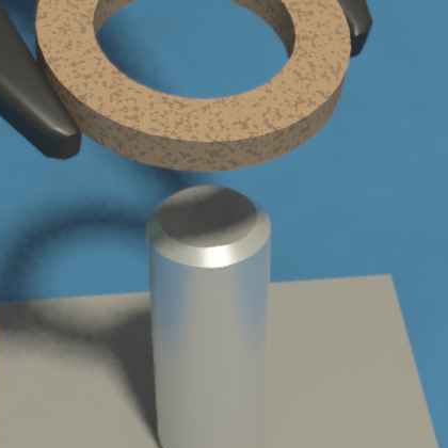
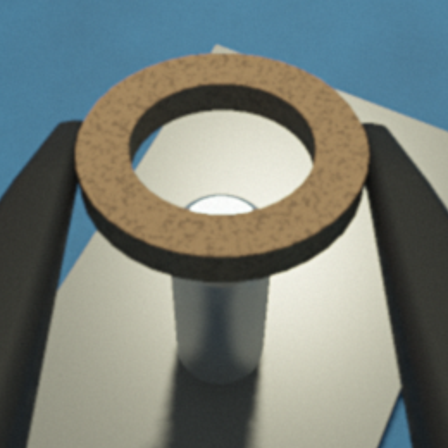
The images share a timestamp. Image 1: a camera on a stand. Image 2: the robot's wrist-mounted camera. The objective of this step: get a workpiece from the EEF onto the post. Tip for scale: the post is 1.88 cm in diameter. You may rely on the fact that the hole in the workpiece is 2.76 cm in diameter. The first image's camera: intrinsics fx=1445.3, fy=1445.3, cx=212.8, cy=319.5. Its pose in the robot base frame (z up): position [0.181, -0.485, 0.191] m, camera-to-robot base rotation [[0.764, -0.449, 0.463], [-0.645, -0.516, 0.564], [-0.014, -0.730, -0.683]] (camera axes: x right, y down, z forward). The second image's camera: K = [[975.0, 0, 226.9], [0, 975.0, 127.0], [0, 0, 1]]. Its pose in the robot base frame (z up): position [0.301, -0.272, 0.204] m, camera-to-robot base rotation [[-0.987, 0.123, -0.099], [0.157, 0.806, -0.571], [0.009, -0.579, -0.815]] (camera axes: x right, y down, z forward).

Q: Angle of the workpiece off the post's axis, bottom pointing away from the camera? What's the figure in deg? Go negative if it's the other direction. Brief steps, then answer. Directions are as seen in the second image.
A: Bottom at [222, 171]
10 mm back along its center line: [222, 122]
If it were straight, that would be at [222, 133]
The difference has a component of 11.7 px farther from the camera
At about 5.68 px/mm, that's 11.7 / 5.68 = 2.1 mm
Its rear end leans asin(2.1 / 10) = 12° that way, so its bottom points closer to the camera
=> -12
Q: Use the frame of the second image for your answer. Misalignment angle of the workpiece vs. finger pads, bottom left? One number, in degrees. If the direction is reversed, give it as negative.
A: 0
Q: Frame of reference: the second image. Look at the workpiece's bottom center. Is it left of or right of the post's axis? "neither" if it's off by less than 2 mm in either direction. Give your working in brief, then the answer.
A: Bottom at [222, 171], post at [221, 233]
Gap along the axis ≈ 25.5 mm
Pushed straight on, it lands at [221, 252]
Its miss has a component of 0.5 px right
Scale that way ≈ 5.76 px/mm
Offset = 0.5 / 5.76 = 0.1 mm
=> neither
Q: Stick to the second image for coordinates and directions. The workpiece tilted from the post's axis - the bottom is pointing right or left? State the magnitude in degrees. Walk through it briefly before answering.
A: Bottom at [222, 171]
10 mm back along its center line: [222, 122]
If it were straight, that would be at [222, 133]
The difference has a component of 0.5 px left
At about 6.97 px/mm, that's 0.5 / 6.97 = 0.1 mm
Its rear end leans asin(0.1 / 10) = 1° that way, so its bottom points right
=> 1 deg right
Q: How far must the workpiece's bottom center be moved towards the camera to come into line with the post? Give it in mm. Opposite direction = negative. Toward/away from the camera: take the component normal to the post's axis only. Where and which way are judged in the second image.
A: -3.7
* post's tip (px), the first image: [208, 215]
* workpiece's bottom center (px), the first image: [191, 58]
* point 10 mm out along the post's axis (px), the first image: [206, 162]
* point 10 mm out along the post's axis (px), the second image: [221, 204]
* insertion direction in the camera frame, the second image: [-0.01, 0.58, 0.81]
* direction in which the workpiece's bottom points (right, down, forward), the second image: [0.00, 0.74, 0.68]
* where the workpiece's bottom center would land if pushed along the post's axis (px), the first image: [195, 203]
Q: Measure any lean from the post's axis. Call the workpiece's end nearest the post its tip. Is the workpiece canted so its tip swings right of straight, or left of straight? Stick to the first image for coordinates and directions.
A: Left
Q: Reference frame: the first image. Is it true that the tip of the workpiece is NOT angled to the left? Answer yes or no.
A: no
